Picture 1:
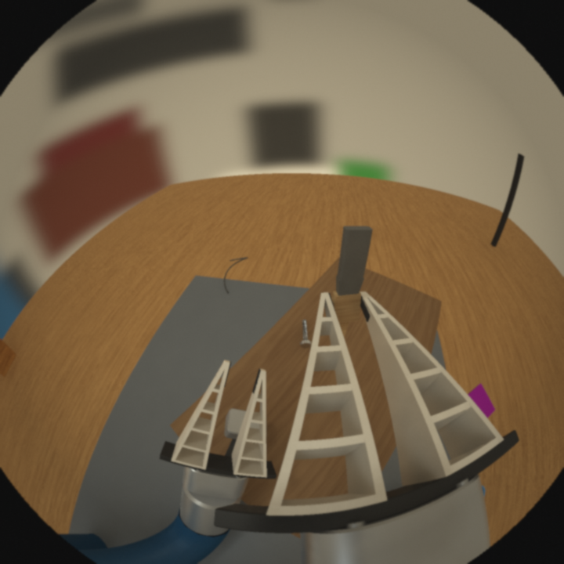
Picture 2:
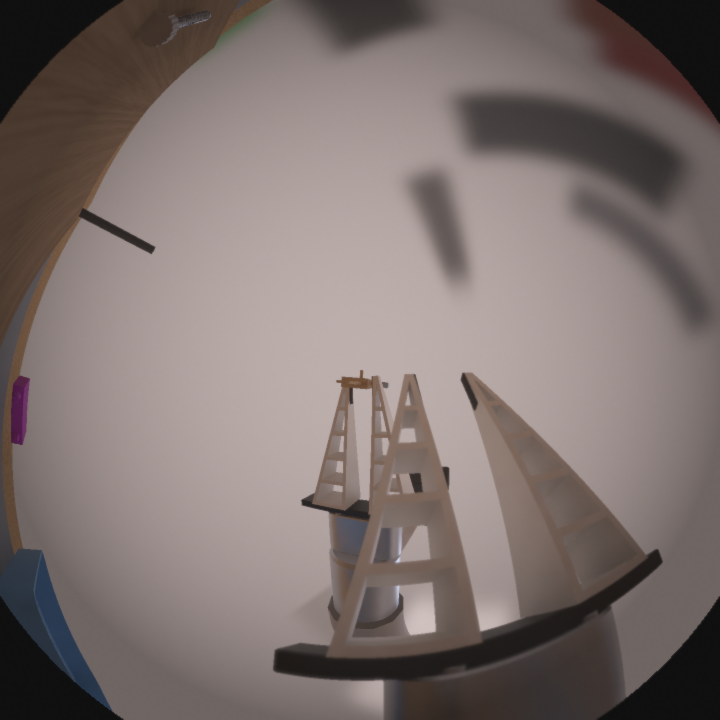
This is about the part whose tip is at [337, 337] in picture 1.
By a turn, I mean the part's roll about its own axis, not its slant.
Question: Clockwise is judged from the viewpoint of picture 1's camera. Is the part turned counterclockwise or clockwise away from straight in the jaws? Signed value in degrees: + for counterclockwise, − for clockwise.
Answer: +6

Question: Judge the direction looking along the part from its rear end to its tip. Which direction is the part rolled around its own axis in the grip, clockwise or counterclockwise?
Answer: counterclockwise
